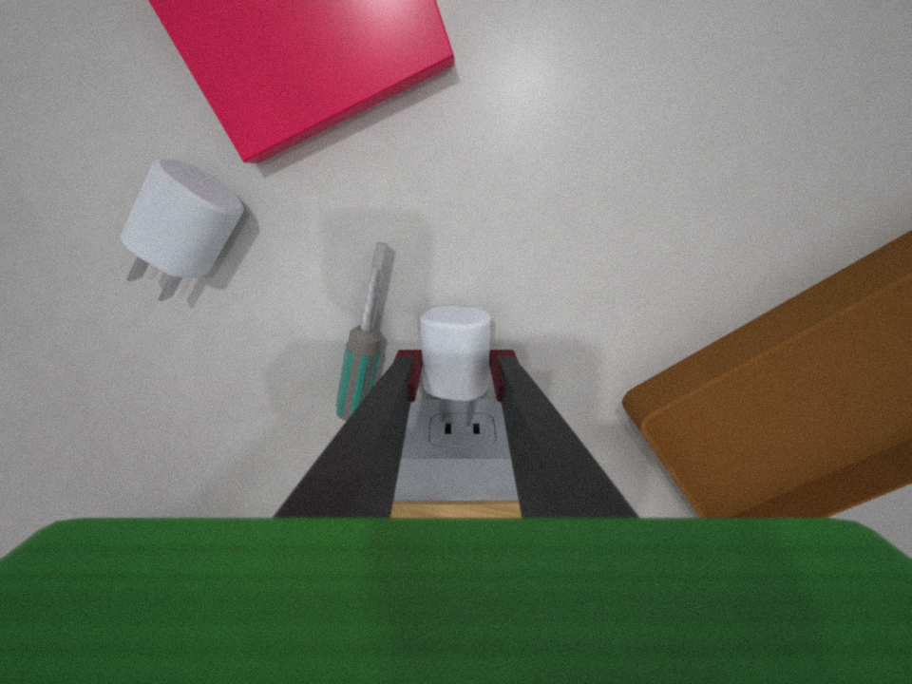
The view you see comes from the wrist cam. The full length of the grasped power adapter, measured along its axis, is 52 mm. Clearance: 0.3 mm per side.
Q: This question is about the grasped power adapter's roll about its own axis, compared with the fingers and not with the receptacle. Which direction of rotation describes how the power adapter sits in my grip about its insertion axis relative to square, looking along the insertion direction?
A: Clockwise
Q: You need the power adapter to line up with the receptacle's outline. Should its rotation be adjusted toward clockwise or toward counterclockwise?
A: It should be adjusted toward counterclockwise.
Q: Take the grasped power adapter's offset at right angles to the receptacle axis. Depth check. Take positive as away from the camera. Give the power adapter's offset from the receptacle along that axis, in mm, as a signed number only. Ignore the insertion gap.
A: +5.2
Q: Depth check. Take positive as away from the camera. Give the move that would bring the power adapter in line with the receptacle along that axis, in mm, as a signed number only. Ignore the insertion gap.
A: -5.2
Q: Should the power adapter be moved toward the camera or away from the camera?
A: toward the camera
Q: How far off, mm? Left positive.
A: 2.6 mm
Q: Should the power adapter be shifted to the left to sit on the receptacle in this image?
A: No
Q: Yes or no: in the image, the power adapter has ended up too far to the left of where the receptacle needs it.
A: Yes
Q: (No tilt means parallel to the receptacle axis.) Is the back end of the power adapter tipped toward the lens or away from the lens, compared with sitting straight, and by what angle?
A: Away from the lens, 1.9°
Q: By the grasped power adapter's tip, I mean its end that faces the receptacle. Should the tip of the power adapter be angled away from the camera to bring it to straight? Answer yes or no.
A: yes
